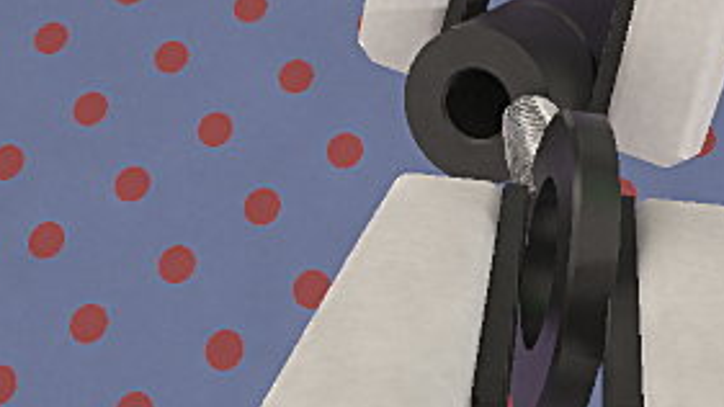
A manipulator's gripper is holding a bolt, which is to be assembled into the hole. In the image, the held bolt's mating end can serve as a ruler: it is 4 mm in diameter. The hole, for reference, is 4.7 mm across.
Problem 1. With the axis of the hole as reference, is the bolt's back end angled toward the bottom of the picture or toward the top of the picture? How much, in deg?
11° down
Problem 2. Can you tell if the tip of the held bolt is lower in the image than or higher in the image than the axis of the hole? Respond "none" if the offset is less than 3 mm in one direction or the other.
none
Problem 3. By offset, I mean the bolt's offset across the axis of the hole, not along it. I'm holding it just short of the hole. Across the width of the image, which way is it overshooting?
To the right.
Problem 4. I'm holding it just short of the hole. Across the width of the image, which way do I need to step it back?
To the left.
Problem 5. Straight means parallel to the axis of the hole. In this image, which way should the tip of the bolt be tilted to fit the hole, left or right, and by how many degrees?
Right, 25 degrees
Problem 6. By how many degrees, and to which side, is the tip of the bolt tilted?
25° to the left
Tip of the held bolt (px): [531, 121]
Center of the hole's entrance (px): [476, 105]
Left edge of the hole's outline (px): [444, 102]
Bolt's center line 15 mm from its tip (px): [555, 243]
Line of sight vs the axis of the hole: 26°
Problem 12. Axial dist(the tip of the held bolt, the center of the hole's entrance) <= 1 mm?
Yes
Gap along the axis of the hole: 0.9 mm
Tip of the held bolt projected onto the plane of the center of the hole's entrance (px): [536, 118]
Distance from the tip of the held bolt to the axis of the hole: 4.3 mm
